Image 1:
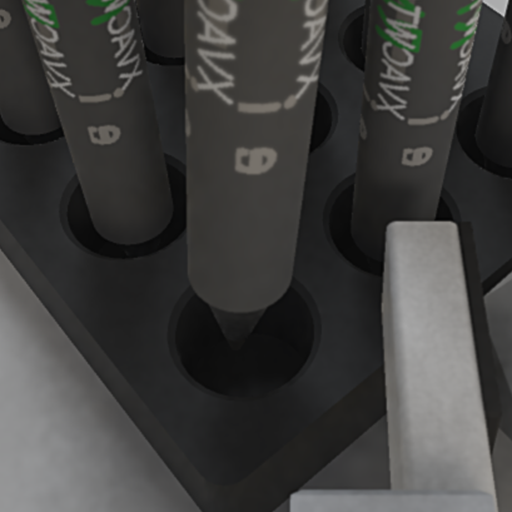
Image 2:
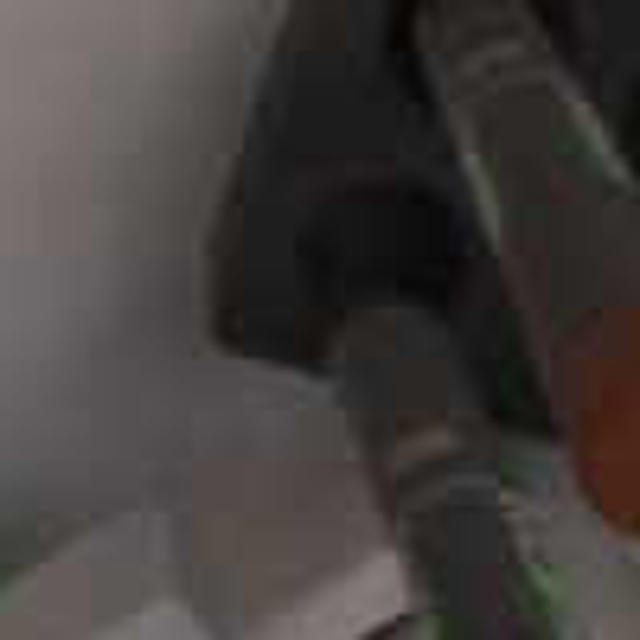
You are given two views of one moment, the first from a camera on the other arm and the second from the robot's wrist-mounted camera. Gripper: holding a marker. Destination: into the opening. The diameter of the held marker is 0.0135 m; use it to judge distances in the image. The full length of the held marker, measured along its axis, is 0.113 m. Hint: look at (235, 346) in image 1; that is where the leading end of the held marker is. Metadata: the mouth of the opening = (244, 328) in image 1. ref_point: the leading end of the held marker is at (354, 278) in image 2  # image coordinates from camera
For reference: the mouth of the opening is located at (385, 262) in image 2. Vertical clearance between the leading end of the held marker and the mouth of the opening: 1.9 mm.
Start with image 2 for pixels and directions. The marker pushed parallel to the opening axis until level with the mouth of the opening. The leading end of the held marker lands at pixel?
(353, 271)
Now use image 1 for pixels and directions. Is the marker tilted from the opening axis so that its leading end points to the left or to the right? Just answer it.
left
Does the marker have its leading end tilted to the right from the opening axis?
no
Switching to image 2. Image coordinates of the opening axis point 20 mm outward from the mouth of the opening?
(403, 340)
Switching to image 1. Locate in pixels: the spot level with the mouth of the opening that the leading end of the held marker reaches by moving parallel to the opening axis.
(236, 352)
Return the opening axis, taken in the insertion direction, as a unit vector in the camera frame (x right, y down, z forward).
[-0.03, 0.62, 0.78]
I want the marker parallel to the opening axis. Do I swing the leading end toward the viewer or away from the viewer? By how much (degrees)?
4° away
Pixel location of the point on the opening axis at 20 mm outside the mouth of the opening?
(238, 256)
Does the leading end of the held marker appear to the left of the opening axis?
yes
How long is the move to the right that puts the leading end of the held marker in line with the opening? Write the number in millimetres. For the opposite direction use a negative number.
1.6
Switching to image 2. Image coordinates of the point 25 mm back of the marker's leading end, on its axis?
(399, 383)
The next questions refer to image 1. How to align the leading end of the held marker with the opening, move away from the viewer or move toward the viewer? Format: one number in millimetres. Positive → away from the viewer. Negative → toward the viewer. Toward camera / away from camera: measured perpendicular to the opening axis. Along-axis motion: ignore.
3.8
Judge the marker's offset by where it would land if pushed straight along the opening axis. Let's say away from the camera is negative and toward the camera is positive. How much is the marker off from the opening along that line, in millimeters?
+3.8 mm
